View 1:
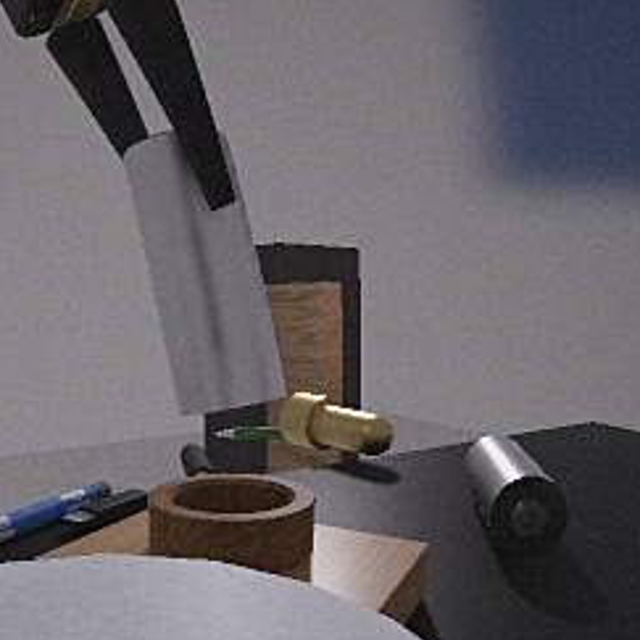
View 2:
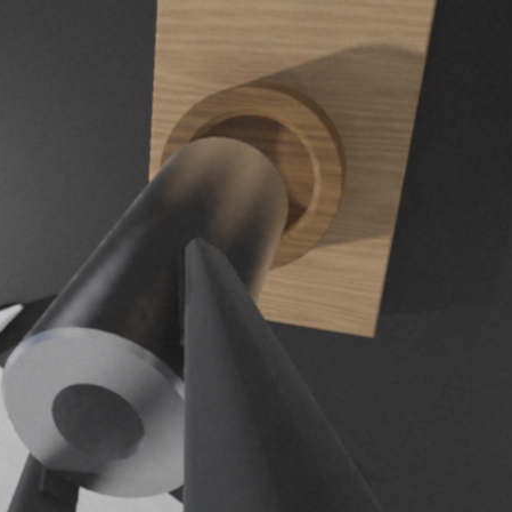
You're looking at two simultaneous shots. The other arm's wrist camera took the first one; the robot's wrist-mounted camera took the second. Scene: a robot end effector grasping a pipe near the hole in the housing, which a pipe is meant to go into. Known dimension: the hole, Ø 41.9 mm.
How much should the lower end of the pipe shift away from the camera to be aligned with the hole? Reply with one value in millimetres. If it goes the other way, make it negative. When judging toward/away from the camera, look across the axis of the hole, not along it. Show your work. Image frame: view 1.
View 1: leading end at (233, 405), hole at (231, 494)
View 2: leading end at (220, 203), hole at (246, 183)
Let g be the gap along the axis, d the offset away from view 1's camera, and s the offset to the right in view 1
s ≈ 0.8 mm
In view 1 it looks 30.4 mm out along the axis: 0.96 g + 0.28 d = 30.4
In view 2 it looks 9.0 mm out along the axis: 0.25 g + 0.9 d - 0.34 s = 9.0
Solving: g = 31.2 mm, d = 1.6 mm
So: -1.6

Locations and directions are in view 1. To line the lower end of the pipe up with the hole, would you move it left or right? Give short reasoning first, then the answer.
Leading end at (233, 405), hole at (231, 494)
Gap along the axis ≈ 31.2 mm
Pushed straight in, it lands at (233, 492)
Its miss has a component of 2.2 px right
Scale that way ≈ 2.83 px/mm
Offset = 2.2 / 2.83 = 0.8 mm
So: left

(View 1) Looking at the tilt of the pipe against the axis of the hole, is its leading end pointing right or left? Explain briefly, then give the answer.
Leading end at (233, 405)
50 mm back along its center line: (202, 262)
If it were straight, that would be at (228, 258)
The difference has a component of 26.6 px left
At about 2.95 px/mm, that's 26.6 / 2.95 = 9.0 mm
Its back end leans asin(9.0 / 50) = 10° that way, so its leading end points right
So: right

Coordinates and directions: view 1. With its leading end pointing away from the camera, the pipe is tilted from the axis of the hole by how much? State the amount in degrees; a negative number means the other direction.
-5
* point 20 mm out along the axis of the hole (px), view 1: (231, 438)
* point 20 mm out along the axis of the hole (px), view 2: (234, 195)
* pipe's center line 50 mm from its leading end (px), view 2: (169, 294)
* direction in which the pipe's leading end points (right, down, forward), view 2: [0.30, -0.52, 0.80]
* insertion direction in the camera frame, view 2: [0.31, -0.34, 0.89]
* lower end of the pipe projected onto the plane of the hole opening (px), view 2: (241, 182)
